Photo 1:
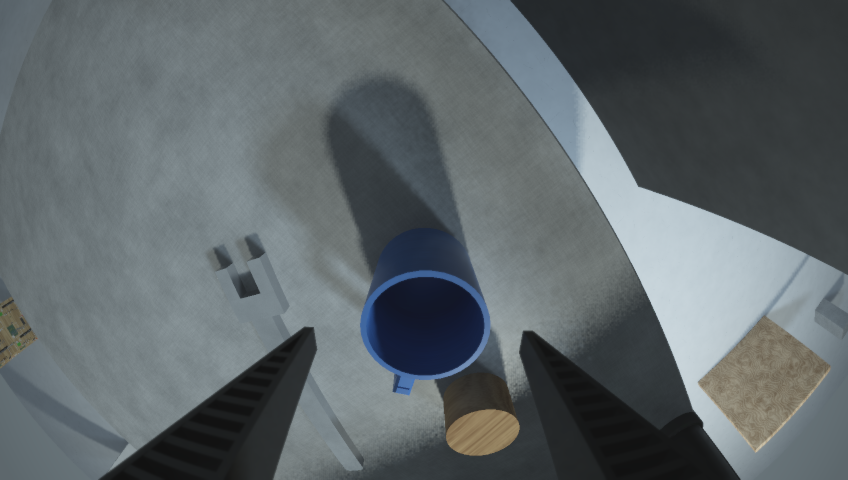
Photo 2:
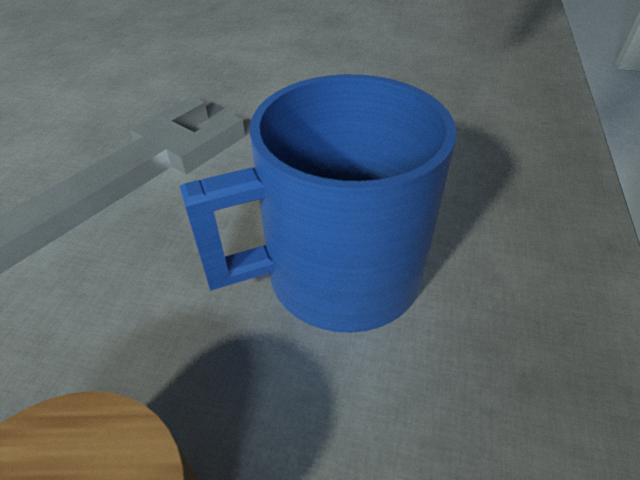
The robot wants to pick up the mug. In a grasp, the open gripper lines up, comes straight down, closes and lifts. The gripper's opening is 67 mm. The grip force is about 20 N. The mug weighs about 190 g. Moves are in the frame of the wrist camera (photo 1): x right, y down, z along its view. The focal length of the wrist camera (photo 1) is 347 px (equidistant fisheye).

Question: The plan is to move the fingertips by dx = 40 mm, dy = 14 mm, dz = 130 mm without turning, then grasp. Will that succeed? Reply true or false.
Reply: true

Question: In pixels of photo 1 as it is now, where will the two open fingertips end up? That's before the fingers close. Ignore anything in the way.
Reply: [431, 307] and [524, 306]

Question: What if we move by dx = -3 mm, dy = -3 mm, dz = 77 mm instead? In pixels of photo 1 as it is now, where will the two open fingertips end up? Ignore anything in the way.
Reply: [352, 294] and [476, 297]

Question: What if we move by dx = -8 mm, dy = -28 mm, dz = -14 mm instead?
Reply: [272, 255] and [511, 260]

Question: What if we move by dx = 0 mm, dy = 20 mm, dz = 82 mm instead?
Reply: [361, 332] and [480, 334]

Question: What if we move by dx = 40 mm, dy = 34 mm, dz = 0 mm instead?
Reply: [437, 432] and [611, 415]
